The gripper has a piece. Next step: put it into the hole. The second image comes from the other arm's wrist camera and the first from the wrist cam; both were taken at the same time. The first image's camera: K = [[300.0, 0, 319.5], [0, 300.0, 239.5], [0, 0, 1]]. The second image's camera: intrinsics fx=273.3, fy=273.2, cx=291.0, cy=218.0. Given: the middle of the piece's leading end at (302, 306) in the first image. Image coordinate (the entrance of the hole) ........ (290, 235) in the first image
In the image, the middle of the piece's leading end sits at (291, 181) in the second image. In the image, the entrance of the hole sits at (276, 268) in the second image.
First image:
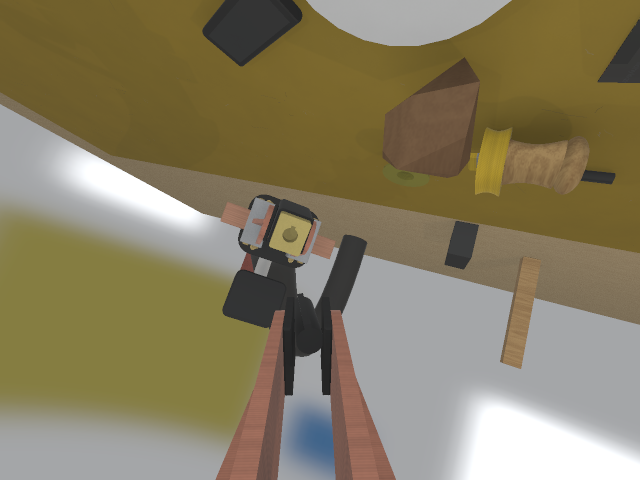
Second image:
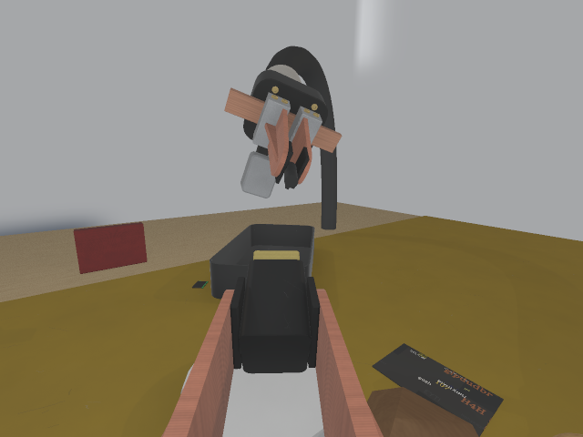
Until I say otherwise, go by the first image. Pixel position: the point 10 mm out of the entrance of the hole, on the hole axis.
(290, 241)
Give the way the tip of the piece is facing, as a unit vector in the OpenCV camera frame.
[-0.15, -0.17, 0.97]
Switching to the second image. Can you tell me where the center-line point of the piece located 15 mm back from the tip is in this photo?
(290, 172)
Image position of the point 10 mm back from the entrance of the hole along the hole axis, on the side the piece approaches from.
(276, 251)
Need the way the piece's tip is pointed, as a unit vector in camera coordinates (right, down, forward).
[0.03, 0.48, -0.88]
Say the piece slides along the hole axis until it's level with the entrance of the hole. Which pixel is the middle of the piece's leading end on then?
(296, 256)
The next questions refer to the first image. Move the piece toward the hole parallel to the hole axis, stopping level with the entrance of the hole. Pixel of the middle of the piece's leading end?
(298, 251)
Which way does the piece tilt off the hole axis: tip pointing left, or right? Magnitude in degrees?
3° left
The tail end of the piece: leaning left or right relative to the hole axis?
Right
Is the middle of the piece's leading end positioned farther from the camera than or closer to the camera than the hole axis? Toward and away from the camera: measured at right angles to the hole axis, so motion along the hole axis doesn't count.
Farther
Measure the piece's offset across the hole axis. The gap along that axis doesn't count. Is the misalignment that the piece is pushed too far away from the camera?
Yes
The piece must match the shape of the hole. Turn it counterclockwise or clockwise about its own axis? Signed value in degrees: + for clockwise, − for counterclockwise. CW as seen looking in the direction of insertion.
30
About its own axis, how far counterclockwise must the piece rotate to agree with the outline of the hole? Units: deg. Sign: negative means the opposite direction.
-30
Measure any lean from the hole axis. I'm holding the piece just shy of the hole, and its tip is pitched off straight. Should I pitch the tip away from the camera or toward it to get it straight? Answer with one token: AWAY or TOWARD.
TOWARD
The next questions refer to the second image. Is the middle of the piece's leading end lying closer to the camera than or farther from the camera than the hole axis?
Closer
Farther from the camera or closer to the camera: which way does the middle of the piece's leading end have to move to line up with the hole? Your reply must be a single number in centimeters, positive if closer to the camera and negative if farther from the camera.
-0.69
